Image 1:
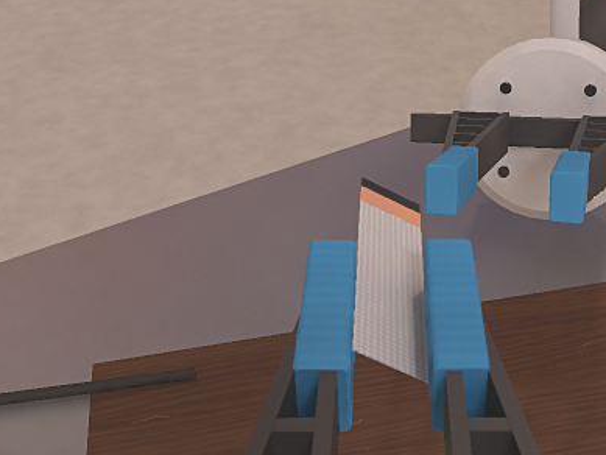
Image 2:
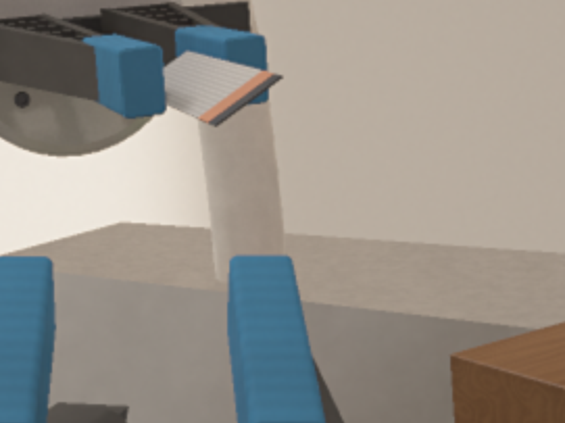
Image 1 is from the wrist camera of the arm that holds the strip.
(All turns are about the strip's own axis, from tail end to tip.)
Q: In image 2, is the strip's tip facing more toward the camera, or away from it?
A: Toward
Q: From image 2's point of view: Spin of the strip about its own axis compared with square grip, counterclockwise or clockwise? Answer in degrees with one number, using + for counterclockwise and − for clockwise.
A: +30
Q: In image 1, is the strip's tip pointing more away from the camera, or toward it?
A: Away
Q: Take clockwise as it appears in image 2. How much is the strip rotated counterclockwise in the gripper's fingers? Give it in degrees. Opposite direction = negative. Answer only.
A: +30
